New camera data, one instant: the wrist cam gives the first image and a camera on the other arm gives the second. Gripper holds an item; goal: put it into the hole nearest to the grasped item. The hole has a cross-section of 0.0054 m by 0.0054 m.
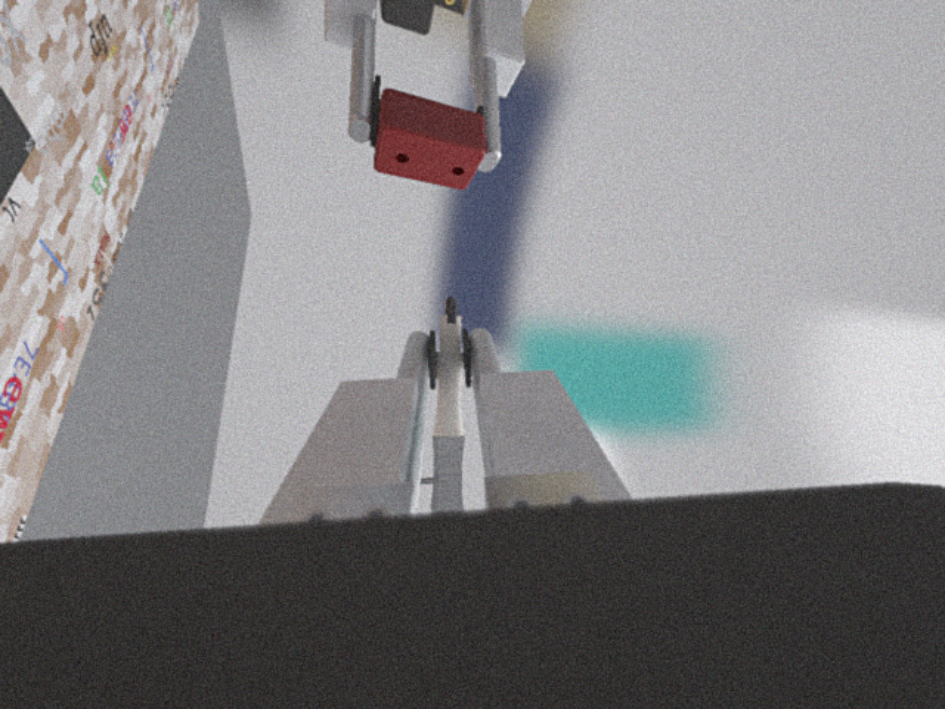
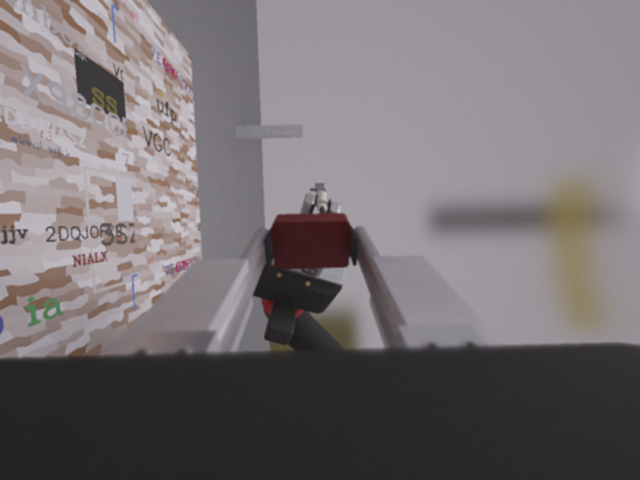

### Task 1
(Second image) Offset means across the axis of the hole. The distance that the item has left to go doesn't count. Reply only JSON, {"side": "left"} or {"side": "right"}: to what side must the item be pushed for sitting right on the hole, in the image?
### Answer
{"side": "right"}
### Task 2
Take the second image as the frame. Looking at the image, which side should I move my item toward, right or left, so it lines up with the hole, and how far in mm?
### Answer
Right, 5.2 mm
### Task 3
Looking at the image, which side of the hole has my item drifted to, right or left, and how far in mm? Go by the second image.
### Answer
Left, 5.2 mm
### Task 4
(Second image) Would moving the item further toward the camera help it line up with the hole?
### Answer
Yes
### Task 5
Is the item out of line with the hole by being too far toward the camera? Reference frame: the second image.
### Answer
No
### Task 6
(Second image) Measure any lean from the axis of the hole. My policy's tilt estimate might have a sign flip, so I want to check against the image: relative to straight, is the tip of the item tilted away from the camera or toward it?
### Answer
The tip is tilted away from the camera.
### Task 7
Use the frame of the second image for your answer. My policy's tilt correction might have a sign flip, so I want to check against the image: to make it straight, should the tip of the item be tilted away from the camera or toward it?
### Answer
The tip should be tilted toward the camera.
